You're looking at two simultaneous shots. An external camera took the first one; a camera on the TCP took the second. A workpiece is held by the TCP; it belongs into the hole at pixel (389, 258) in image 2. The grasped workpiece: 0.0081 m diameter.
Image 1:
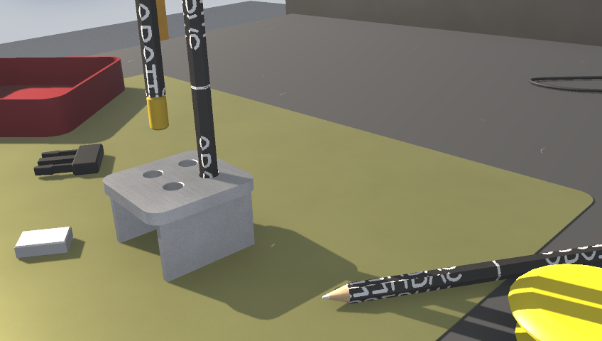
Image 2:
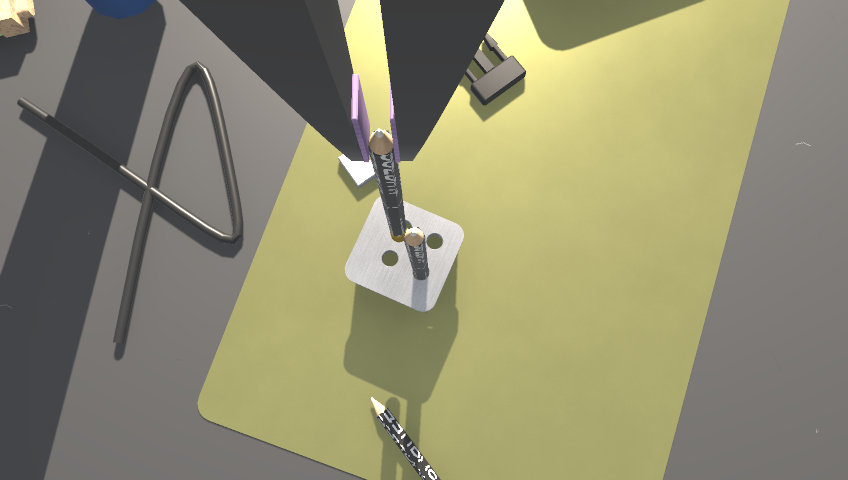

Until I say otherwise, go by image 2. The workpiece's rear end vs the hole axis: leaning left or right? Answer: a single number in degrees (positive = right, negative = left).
1

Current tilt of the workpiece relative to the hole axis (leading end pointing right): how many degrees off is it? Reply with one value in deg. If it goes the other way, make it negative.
-1

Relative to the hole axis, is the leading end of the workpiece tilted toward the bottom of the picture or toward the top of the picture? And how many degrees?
0°

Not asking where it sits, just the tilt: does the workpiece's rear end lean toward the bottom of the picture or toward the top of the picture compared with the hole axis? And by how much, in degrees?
0°

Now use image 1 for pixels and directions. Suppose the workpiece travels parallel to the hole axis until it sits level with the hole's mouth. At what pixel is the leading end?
(166, 177)

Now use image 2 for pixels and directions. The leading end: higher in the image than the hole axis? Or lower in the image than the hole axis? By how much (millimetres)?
8.6 mm higher

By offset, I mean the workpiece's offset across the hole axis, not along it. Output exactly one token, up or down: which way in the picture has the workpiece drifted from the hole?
up

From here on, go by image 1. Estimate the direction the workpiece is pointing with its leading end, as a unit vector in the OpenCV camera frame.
[0.02, 0.93, 0.38]

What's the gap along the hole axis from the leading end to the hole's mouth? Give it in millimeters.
23.3 mm

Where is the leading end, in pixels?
(159, 128)

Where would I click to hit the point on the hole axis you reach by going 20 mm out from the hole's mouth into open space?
(167, 142)

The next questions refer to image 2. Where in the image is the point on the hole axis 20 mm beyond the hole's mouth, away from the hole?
(386, 252)

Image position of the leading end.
(399, 234)

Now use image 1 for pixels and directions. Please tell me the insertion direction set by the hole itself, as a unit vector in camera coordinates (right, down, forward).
[0.03, 0.92, 0.40]

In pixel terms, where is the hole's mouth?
(173, 186)

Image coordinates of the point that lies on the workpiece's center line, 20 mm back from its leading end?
(154, 82)

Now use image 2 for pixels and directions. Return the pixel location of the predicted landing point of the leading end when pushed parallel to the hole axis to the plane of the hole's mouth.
(401, 242)

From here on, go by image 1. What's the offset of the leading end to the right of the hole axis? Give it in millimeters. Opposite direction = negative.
-2.6

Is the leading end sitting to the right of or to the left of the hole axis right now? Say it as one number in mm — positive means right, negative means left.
-2.6
